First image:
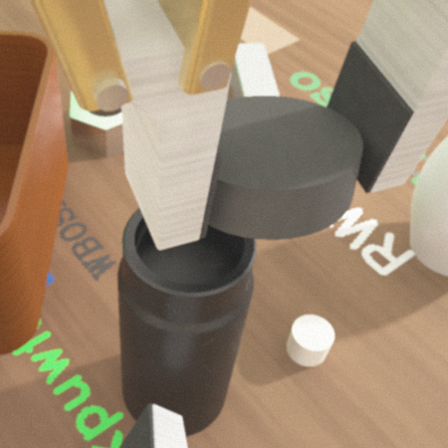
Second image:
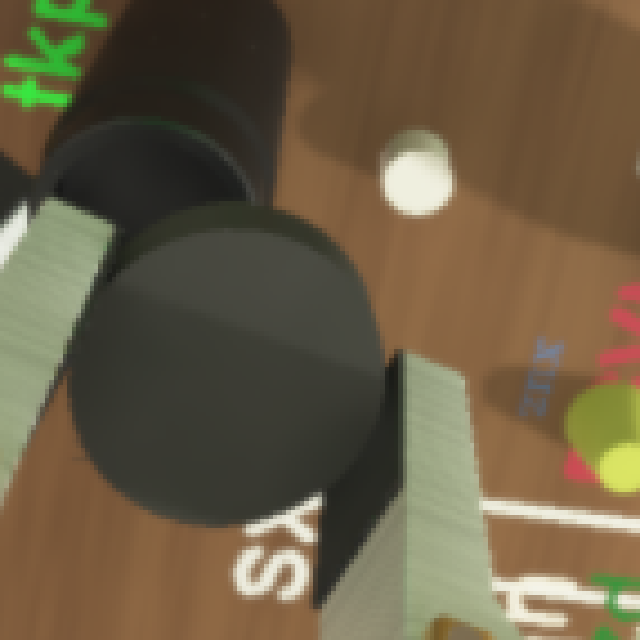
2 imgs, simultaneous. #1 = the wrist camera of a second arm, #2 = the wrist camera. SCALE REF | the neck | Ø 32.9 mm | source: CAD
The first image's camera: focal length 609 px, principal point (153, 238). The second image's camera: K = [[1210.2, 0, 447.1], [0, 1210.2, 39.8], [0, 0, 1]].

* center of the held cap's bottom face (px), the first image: (264, 185)
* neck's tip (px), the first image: (189, 239)
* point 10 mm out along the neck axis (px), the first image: (192, 211)
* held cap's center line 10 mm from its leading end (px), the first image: (267, 147)
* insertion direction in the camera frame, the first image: [-0.02, 0.64, 0.77]
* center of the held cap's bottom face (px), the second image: (230, 341)
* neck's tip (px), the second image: (143, 226)
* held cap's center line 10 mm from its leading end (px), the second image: (230, 372)
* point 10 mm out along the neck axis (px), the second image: (131, 259)
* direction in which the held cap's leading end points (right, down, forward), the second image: [-0.17, -0.14, 0.98]
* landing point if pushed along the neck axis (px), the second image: (240, 284)
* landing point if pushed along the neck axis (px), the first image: (254, 229)
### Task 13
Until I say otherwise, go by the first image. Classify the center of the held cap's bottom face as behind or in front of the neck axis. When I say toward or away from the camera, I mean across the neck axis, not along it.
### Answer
behind
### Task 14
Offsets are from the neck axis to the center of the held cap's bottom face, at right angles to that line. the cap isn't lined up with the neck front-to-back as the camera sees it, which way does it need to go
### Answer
forward, toward the camera
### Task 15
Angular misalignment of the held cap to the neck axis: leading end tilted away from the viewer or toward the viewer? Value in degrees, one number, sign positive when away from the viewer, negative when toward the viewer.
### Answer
-10
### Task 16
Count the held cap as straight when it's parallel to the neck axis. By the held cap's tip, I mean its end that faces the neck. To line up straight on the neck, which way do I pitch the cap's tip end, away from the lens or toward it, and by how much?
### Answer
Away from the lens, 10°
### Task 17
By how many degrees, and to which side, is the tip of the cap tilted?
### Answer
6° to the right
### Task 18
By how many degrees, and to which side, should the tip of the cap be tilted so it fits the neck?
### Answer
6° to the left
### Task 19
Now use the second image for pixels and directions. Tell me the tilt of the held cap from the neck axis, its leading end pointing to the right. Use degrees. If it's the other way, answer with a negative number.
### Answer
-2
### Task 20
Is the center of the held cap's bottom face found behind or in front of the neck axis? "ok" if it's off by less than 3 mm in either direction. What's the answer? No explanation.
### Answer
behind
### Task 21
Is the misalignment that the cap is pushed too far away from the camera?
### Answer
Yes
